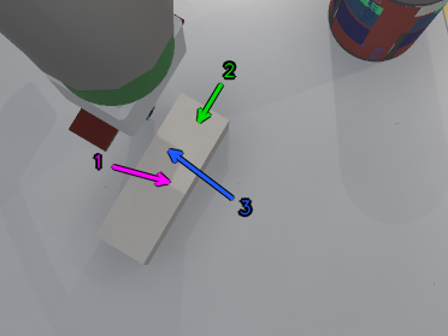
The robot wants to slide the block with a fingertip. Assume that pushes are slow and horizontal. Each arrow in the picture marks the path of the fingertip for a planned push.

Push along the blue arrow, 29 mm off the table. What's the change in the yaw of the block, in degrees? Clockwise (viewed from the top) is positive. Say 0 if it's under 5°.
-26
